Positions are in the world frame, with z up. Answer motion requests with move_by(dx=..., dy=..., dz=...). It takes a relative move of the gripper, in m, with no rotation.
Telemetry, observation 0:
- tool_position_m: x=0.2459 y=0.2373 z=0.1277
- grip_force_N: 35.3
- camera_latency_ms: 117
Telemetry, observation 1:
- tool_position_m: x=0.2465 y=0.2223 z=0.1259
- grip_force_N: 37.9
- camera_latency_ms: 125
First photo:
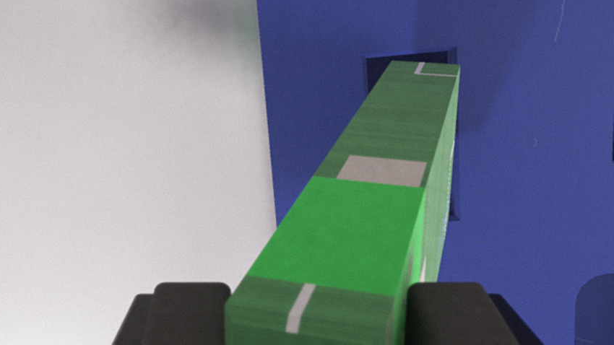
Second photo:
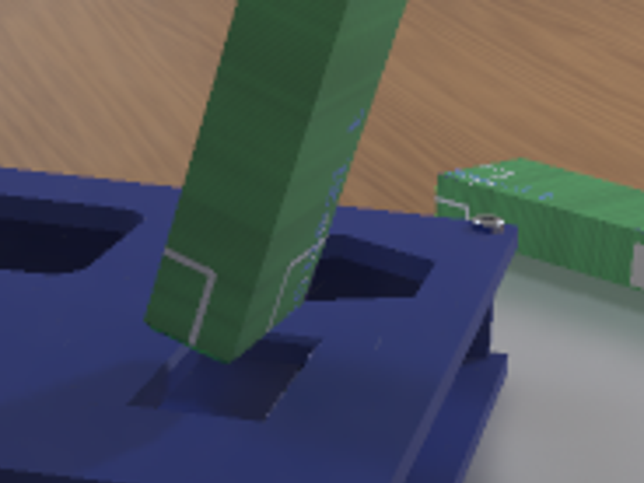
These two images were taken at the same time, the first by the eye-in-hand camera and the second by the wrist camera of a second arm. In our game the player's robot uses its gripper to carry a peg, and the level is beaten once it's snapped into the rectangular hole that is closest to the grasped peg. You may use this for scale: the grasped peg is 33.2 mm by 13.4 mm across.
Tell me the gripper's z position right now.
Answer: 0.1259 m
